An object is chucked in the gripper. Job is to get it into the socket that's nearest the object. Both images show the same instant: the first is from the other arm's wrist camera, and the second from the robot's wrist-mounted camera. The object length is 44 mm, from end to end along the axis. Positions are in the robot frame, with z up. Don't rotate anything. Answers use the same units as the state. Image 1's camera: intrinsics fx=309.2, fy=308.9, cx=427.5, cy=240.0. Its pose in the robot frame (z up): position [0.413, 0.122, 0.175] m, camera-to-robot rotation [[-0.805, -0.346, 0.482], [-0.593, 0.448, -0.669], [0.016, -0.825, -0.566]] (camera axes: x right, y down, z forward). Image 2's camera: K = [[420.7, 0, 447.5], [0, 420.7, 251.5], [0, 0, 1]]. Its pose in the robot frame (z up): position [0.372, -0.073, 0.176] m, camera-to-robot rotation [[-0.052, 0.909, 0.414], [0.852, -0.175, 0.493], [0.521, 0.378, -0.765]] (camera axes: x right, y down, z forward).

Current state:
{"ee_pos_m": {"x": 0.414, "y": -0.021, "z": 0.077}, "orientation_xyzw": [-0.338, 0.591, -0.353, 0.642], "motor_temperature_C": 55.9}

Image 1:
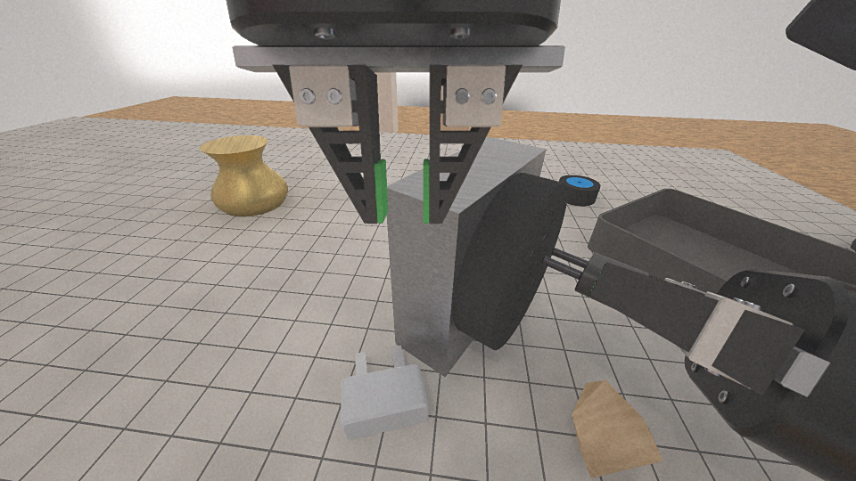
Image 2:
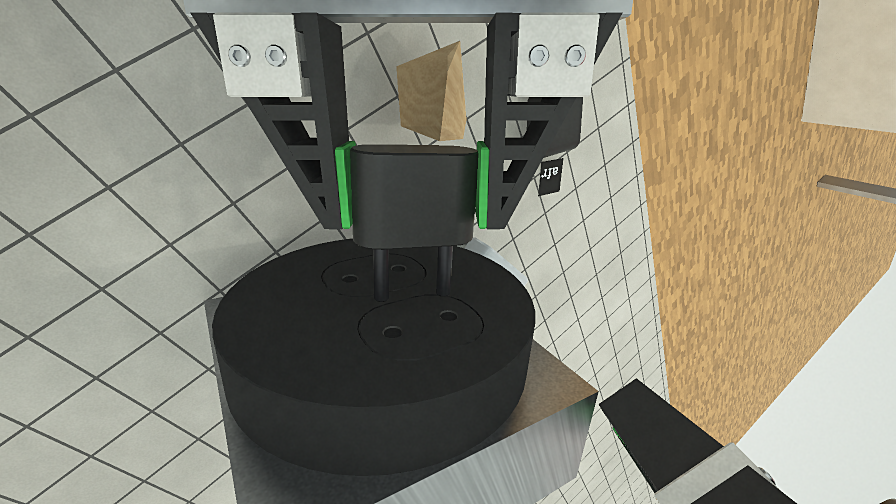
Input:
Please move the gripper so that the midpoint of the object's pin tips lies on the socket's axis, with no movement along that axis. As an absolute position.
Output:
{"x": 0.414, "y": -0.021, "z": 0.083}
